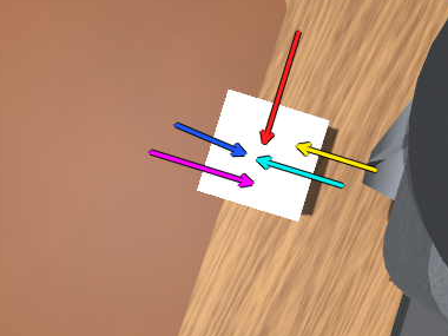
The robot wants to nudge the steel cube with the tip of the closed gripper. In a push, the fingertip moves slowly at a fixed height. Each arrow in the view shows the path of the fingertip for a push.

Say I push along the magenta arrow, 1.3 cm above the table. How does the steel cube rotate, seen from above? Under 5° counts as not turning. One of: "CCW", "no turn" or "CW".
CCW
